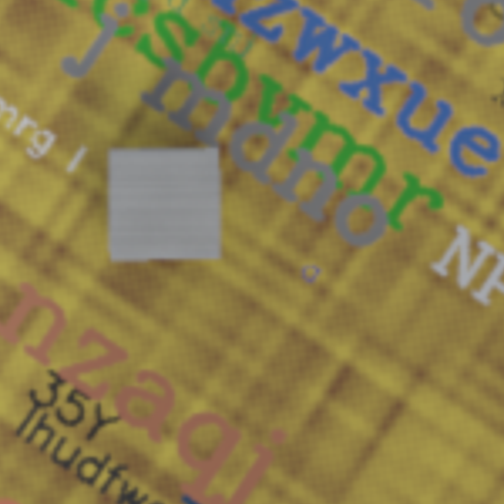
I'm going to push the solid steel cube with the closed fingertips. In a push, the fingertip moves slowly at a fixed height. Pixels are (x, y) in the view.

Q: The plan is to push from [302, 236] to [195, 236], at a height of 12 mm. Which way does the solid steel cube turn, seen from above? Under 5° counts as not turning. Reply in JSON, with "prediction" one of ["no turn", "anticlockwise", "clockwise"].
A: {"prediction": "clockwise"}

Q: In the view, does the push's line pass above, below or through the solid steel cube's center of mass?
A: Below it
